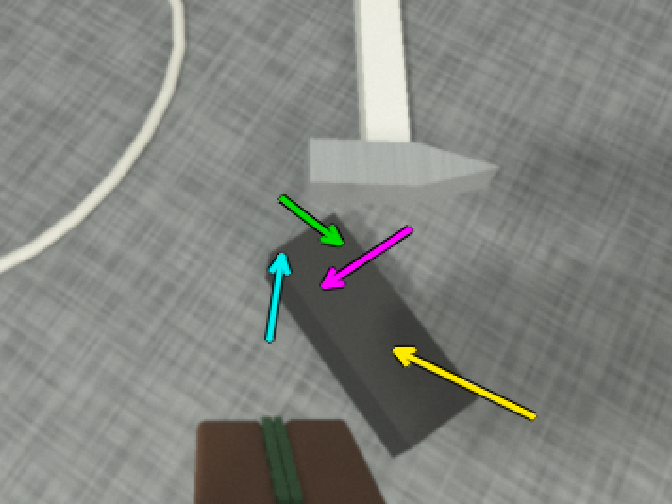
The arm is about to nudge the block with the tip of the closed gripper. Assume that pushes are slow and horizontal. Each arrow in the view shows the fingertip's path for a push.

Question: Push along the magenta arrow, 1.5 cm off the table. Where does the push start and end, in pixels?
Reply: From (408, 229) to (324, 285)

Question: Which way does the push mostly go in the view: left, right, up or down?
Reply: left

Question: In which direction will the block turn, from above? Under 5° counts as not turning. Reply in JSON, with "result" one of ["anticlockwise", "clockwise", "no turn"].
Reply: {"result": "anticlockwise"}
